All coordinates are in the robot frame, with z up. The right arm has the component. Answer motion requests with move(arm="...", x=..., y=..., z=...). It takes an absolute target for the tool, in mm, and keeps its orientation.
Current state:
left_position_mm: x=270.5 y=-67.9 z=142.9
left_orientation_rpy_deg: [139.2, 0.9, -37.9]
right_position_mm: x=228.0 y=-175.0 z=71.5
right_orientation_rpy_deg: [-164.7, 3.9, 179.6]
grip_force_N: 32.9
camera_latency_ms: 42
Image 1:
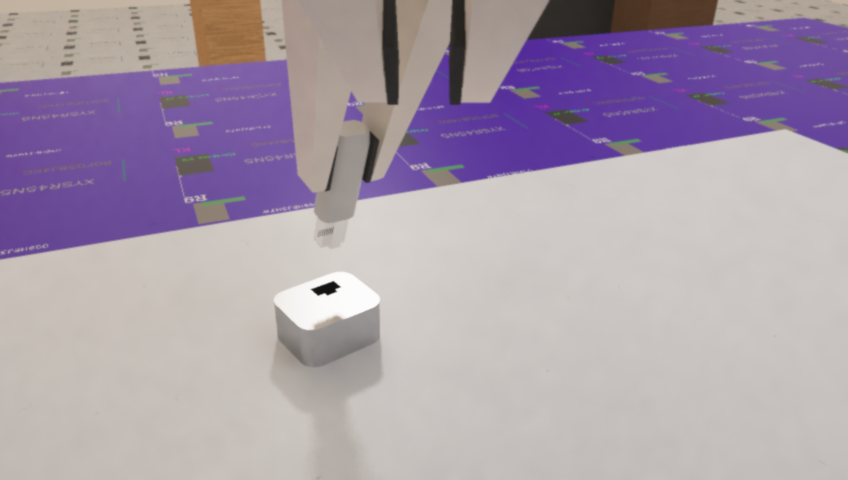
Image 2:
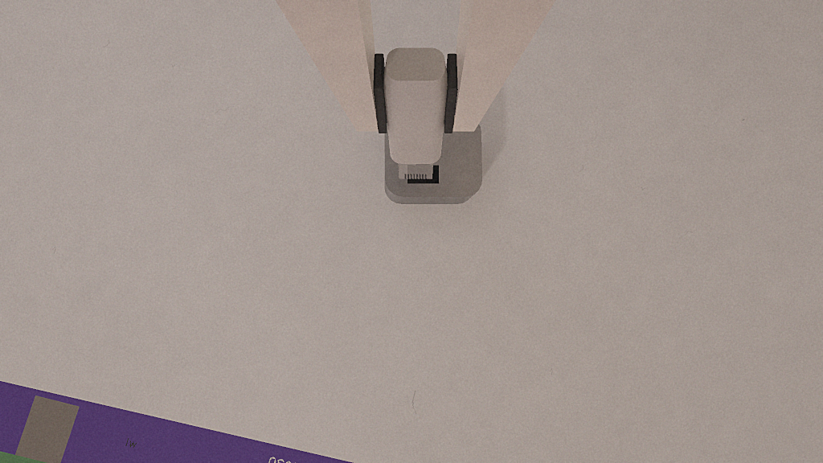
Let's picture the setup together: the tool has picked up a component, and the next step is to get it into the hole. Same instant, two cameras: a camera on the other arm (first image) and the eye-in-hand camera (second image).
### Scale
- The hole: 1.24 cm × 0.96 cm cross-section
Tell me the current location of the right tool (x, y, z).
x=228.0 y=-175.0 z=71.5
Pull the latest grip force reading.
32.9 N
